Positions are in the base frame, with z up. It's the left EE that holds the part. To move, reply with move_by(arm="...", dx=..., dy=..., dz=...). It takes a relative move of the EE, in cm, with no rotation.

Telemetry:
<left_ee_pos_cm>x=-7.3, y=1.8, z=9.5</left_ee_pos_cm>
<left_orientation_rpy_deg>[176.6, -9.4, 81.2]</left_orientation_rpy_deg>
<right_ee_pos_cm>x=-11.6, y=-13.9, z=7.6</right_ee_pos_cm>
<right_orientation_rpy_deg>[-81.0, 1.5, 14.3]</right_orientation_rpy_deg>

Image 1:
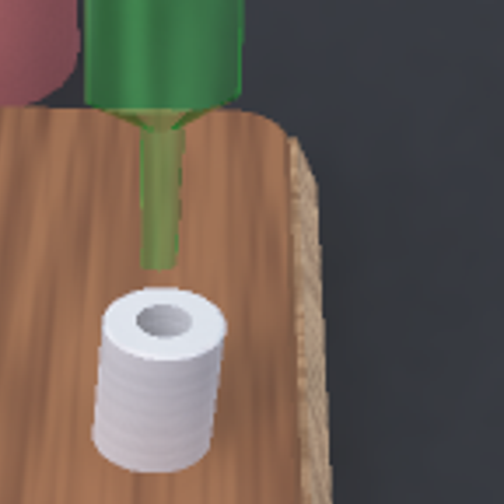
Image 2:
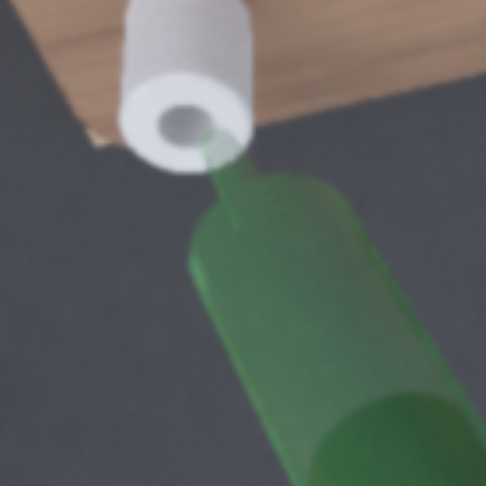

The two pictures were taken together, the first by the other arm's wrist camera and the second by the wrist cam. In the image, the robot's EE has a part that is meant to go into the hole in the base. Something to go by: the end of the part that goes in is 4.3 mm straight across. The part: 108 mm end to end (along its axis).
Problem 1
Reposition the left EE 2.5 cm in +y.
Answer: move_by(arm="left", dx=0.0, dy=2.5, dz=0.0)
